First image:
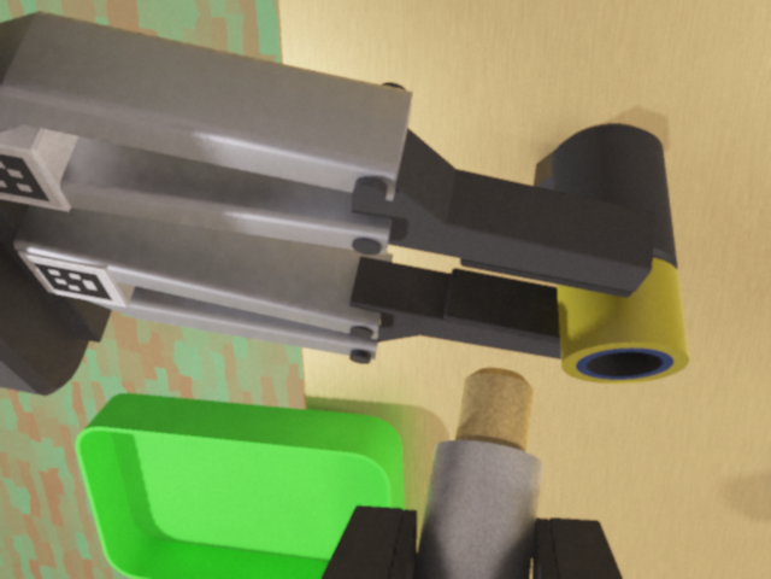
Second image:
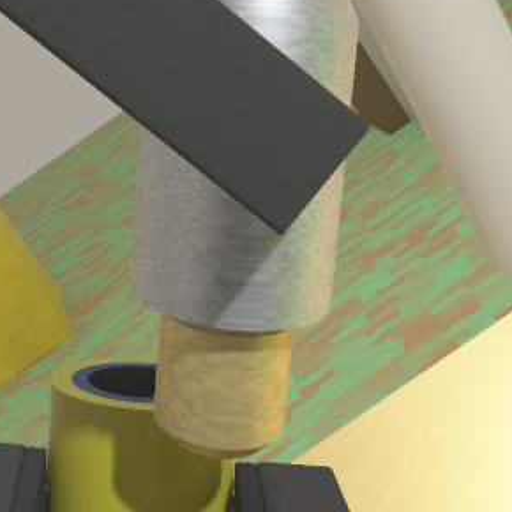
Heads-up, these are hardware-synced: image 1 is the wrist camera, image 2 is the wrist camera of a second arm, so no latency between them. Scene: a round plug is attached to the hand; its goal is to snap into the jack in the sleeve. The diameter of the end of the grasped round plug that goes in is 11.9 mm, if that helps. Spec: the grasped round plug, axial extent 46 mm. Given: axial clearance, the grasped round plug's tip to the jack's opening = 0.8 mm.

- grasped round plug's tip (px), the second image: [216, 436]
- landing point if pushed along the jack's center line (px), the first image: [500, 371]
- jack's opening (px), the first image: [624, 364]
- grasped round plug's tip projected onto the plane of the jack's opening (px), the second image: [216, 444]

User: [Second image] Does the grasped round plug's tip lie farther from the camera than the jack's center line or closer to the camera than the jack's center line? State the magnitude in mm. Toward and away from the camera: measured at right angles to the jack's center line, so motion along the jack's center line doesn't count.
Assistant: 19.1 mm closer

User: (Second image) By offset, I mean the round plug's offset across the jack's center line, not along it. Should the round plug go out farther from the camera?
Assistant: Yes
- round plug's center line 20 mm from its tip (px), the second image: [234, 228]
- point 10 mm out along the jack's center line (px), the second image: [146, 291]
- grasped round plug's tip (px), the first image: [500, 376]

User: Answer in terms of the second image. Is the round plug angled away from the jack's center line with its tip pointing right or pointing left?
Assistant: left

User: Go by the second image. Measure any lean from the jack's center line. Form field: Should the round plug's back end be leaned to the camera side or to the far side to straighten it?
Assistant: The back end should be leaned 9° to the far side.
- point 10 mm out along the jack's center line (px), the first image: [629, 423]
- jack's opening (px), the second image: [143, 382]
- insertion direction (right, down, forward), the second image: [-0.03, 1.00, 0.04]
